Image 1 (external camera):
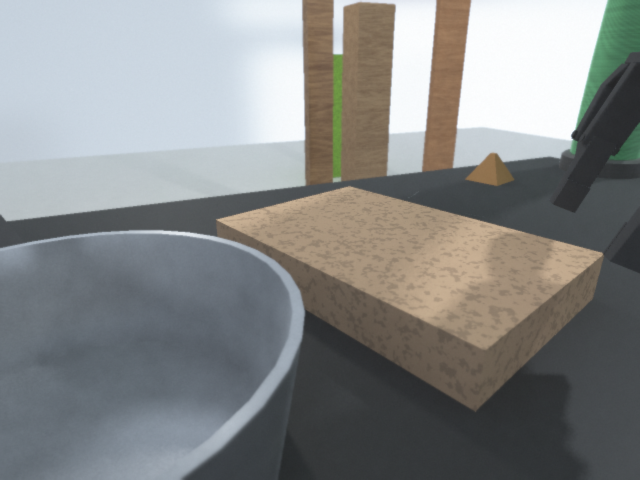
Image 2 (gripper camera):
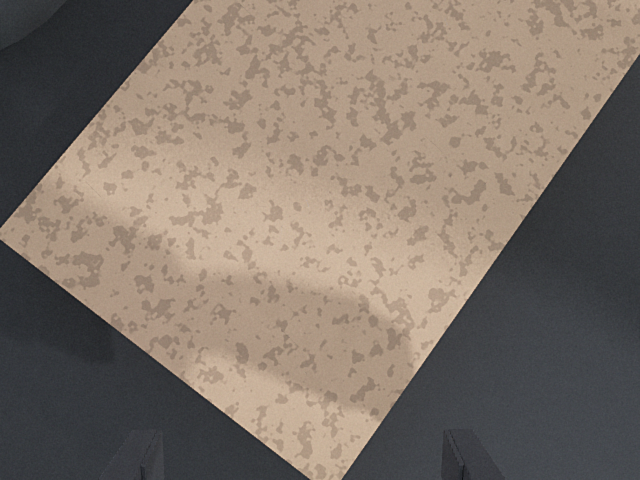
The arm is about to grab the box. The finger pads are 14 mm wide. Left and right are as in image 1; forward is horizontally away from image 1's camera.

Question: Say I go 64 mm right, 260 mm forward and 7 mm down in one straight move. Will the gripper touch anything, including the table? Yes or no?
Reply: No
